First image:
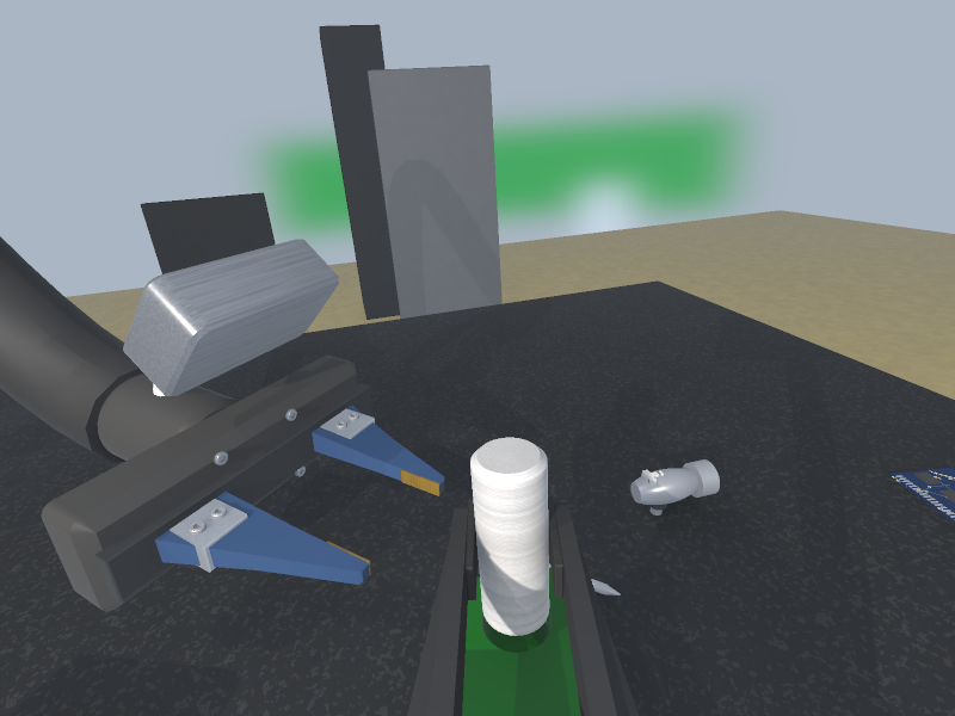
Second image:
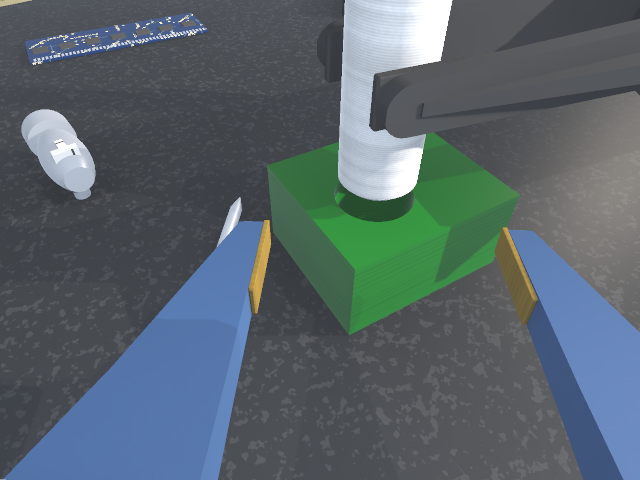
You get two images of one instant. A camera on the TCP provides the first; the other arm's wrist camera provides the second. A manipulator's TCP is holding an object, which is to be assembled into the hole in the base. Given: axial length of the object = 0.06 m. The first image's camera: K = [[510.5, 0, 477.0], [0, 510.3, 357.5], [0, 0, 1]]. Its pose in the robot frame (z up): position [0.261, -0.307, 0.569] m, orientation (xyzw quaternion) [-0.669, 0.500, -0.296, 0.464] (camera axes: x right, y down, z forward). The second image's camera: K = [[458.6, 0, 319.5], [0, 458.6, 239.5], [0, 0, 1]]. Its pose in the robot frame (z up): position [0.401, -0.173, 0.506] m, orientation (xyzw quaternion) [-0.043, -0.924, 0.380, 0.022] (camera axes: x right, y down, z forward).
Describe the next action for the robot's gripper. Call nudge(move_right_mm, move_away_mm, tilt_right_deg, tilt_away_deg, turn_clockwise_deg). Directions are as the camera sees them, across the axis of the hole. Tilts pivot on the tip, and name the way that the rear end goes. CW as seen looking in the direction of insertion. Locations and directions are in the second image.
nudge(-0.2, -0.2, 0, 0, 0)
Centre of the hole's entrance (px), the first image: (516, 620)
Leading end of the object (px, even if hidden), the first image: (516, 610)
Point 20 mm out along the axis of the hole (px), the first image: (514, 575)
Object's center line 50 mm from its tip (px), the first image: (509, 483)
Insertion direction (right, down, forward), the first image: [0.07, 0.92, 0.40]
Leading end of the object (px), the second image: (376, 180)
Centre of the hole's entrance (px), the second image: (374, 194)
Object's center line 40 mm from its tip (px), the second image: (394, 29)
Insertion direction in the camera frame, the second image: [-0.01, 0.70, 0.71]
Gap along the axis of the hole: 5.0 mm
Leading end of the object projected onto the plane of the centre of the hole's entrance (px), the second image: (374, 194)
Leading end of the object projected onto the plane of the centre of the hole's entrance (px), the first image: (516, 621)
